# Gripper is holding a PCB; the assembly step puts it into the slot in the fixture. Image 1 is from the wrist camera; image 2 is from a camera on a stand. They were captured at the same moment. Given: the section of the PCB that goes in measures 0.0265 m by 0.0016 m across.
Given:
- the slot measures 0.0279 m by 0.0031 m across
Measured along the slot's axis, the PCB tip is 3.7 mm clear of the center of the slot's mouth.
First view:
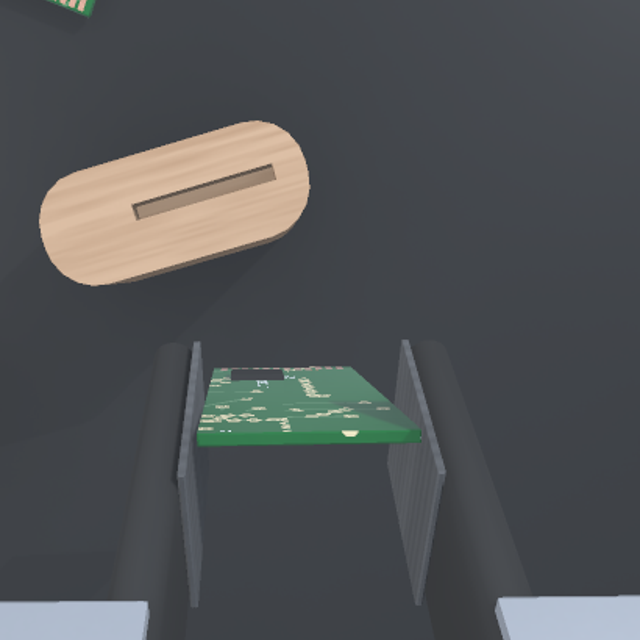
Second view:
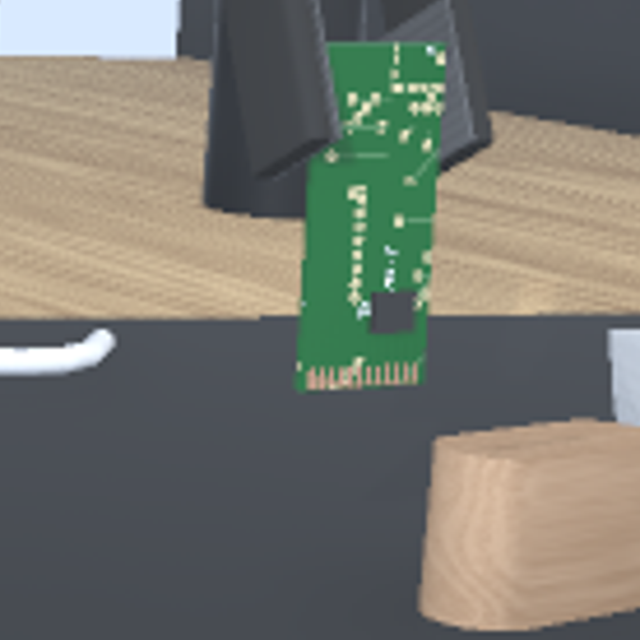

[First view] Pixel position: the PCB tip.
[282, 371]
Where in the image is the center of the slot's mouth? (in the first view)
[203, 192]
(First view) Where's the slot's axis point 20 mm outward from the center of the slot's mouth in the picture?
[194, 180]
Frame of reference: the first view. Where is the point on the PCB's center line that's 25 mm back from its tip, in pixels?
[290, 391]
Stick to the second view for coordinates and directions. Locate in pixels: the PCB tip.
[359, 387]
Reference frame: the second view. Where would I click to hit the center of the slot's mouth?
[537, 443]
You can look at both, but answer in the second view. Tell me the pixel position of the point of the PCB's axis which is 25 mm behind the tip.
[368, 249]
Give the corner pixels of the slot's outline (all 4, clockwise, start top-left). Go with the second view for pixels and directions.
[478, 448], [579, 435], [593, 438], [492, 452]
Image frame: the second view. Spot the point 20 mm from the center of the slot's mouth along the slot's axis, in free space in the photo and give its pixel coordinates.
[548, 329]
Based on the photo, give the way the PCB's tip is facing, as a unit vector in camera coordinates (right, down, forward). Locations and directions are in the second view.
[-0.05, 0.97, 0.22]
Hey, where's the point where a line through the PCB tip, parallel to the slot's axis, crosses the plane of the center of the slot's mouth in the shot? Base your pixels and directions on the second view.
[357, 407]
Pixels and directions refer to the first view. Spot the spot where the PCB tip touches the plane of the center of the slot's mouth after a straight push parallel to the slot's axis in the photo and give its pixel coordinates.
[282, 369]
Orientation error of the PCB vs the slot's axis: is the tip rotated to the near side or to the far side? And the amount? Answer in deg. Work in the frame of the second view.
1° to the far side
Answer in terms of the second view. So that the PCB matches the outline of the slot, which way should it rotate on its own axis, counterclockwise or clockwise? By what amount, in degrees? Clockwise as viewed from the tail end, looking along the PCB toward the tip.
15° counterclockwise
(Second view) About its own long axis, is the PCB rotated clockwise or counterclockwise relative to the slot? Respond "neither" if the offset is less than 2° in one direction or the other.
clockwise
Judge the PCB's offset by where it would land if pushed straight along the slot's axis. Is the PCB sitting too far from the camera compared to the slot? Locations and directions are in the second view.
Yes
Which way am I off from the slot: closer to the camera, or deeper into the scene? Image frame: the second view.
Deeper into the scene.
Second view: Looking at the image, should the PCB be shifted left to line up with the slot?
No
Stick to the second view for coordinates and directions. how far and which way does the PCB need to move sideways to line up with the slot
31.9 mm right
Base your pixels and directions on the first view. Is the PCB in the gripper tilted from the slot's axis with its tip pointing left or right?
left
